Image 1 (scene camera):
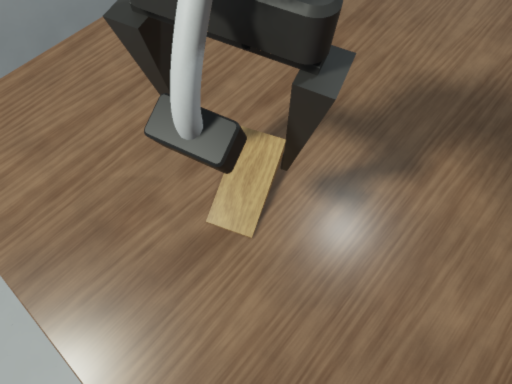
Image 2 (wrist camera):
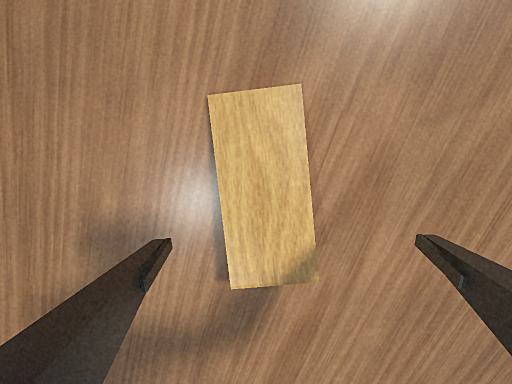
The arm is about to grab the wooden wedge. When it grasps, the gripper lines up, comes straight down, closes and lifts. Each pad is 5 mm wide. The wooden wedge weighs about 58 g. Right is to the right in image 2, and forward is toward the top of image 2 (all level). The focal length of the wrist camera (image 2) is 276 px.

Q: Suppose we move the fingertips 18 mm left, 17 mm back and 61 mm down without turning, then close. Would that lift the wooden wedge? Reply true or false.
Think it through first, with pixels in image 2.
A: Open fingertips: (176, 216) and (326, 214)
Their height above the table: 14 mm
Way in: clear.
The fingers overlap it by 8 mm from their tips.
Width at the pads: 52 mm
Once gripped, the pads press on it head-on.
Weight: about 58 g
Center of mass: (267, 211), 2 mm horizontally from the middle of where it's gripped
The pads can hold that.
Answer: true

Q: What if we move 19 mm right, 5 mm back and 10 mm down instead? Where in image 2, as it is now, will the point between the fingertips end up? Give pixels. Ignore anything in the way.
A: (334, 240)

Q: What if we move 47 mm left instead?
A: (167, 239)

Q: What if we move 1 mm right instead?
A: (295, 241)

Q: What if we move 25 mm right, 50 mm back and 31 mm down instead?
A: (328, 294)

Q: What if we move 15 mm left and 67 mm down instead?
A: (255, 185)

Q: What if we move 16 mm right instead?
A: (334, 241)

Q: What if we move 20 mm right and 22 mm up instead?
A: (366, 278)

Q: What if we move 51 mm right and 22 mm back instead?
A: (418, 291)
